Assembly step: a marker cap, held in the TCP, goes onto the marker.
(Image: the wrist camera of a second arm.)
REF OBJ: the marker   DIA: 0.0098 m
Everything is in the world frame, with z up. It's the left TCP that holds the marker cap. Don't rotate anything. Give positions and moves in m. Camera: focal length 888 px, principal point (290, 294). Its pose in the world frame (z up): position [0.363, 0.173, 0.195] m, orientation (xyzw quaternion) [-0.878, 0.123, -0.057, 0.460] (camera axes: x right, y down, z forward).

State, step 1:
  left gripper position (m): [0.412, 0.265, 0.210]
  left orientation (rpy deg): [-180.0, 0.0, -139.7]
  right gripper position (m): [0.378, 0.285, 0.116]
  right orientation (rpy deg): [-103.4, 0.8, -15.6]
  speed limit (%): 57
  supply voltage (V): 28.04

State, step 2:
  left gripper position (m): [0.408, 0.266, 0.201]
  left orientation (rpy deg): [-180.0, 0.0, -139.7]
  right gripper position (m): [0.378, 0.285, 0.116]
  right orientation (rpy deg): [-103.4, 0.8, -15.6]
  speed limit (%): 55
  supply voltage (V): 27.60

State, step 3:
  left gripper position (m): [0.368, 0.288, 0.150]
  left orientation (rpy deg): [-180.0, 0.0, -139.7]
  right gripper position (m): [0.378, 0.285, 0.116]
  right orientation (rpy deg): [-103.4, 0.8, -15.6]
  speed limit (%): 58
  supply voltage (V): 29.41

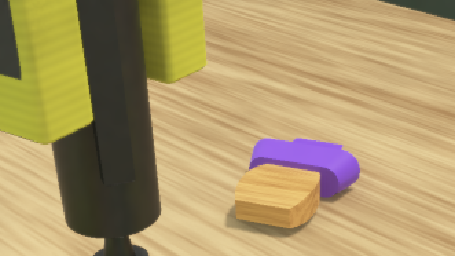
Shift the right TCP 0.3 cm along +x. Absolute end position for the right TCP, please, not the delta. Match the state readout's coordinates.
[0.381, 0.285, 0.116]
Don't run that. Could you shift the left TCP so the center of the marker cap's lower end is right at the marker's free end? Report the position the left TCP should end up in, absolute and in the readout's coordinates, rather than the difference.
[0.368, 0.288, 0.148]
